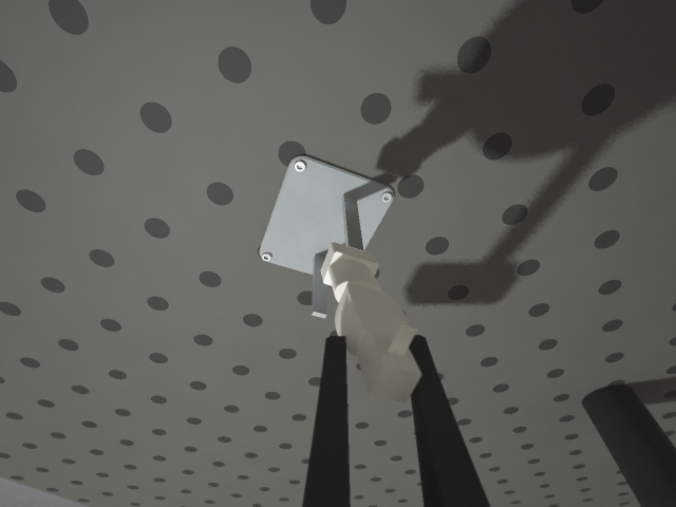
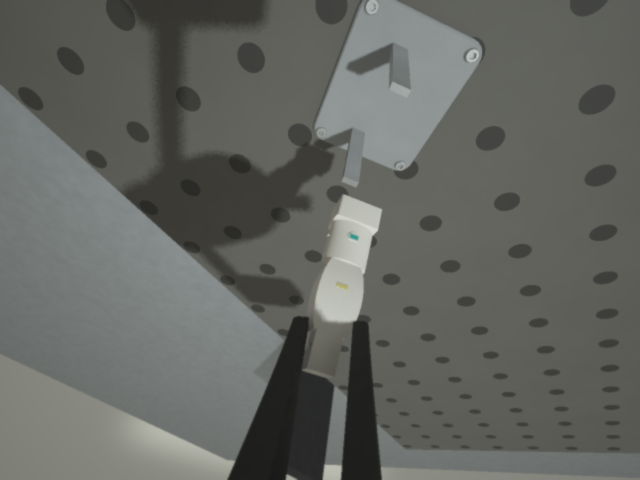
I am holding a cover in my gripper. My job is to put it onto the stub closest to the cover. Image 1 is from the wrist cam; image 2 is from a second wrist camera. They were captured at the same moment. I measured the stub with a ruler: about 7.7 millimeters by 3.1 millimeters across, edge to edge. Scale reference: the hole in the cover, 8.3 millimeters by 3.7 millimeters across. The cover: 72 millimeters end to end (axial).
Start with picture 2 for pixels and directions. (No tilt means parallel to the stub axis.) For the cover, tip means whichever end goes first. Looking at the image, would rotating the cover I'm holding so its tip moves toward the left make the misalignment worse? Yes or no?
No
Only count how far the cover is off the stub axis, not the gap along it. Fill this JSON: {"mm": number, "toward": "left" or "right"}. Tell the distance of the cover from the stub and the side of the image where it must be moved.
{"mm": 5, "toward": "left"}
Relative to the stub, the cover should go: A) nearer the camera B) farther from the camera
A
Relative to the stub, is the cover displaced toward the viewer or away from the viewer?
Away from the viewer
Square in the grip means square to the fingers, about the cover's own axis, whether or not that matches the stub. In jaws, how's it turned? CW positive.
+22°
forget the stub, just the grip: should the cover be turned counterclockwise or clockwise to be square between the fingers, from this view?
counterclockwise
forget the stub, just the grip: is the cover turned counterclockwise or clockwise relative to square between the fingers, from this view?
clockwise
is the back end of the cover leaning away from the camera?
yes
